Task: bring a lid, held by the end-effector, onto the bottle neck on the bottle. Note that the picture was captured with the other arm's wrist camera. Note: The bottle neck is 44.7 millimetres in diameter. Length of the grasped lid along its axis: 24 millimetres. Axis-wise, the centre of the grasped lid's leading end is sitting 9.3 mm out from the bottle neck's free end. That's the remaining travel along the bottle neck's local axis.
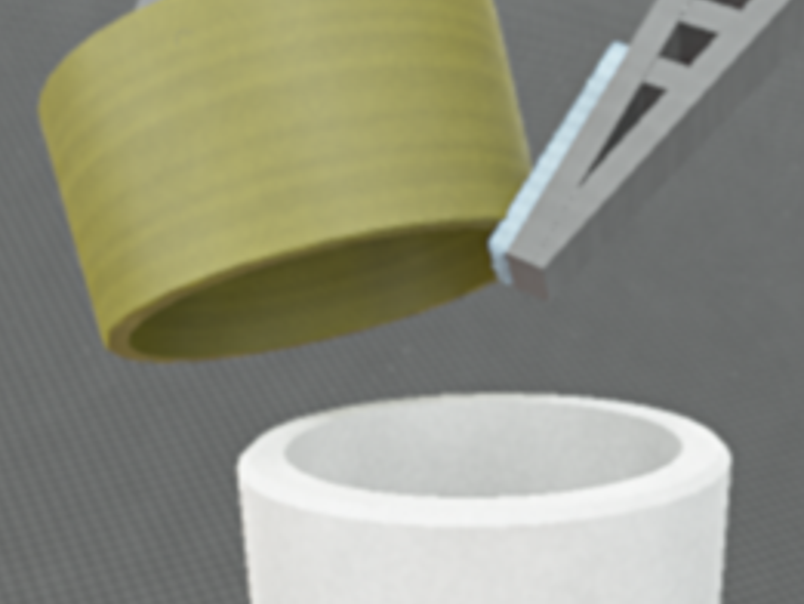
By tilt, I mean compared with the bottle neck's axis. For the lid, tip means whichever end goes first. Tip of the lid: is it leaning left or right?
Right.
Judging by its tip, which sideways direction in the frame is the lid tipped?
Right
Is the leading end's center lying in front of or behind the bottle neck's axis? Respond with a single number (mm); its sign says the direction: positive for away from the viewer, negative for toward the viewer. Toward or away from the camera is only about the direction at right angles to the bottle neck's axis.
30
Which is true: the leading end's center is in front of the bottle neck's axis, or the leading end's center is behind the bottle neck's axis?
behind
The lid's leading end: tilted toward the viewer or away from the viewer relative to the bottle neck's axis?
toward
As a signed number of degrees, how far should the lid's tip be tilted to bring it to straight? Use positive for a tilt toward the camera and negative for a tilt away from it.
-18.0°
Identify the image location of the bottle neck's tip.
(482, 442)
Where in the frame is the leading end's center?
(329, 299)
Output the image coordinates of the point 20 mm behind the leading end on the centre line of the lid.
(282, 116)
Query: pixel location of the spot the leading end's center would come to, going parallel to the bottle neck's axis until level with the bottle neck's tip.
(335, 383)
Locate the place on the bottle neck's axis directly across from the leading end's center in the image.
(481, 339)
